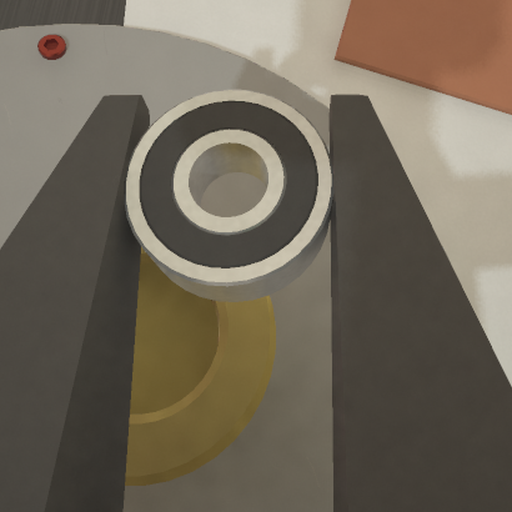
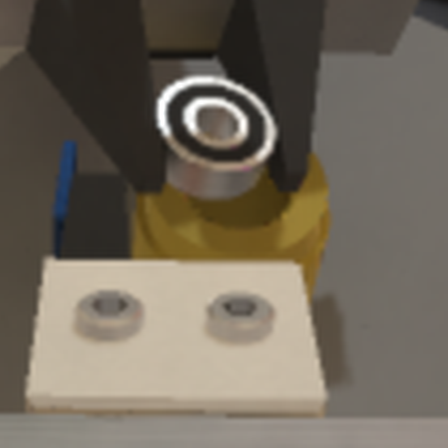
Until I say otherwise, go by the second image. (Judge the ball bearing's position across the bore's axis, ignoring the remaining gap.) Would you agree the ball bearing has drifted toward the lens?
Yes
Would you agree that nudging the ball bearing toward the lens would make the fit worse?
Yes
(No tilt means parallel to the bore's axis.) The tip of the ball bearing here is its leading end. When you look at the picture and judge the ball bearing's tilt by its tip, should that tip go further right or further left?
The tip should go further right.
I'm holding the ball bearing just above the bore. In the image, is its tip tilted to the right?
No
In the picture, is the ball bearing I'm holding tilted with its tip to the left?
Yes
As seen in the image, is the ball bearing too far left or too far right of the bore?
Too far left
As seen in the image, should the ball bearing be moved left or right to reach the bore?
Right
